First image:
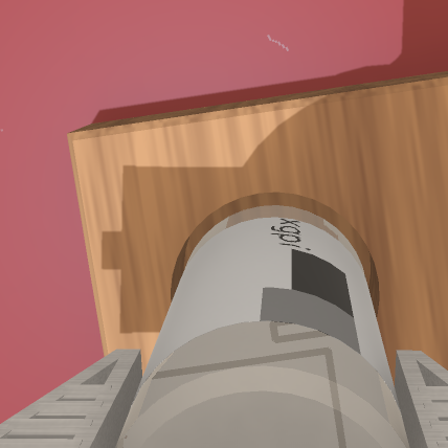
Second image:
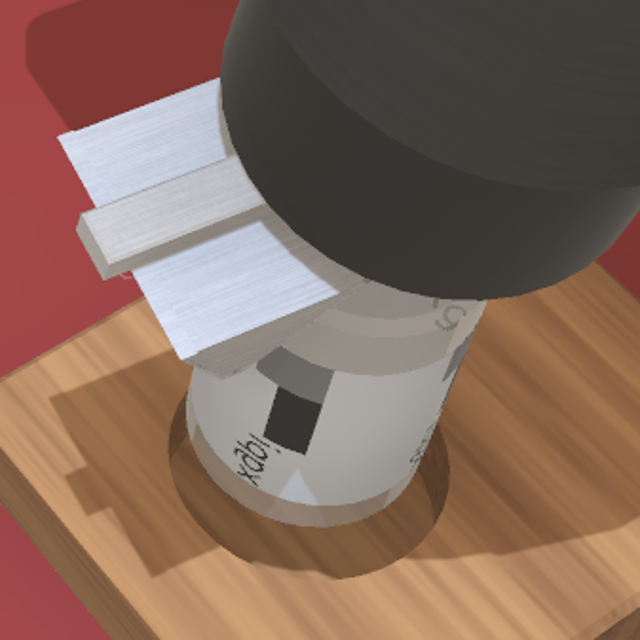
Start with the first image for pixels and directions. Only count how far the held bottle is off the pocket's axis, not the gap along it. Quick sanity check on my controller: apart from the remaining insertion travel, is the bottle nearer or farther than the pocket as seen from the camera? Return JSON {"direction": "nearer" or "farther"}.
{"direction": "nearer"}

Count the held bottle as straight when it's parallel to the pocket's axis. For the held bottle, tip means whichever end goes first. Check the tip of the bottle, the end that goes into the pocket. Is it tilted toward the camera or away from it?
Toward the camera

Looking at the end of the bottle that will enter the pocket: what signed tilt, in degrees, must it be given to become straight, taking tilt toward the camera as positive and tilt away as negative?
-4°
